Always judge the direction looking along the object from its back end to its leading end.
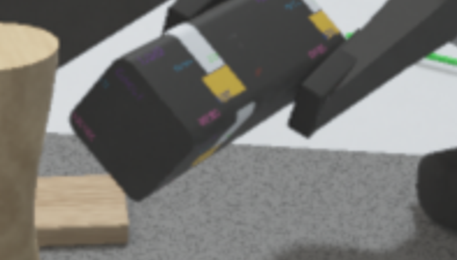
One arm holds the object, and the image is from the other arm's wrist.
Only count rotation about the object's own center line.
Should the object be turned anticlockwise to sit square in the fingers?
No
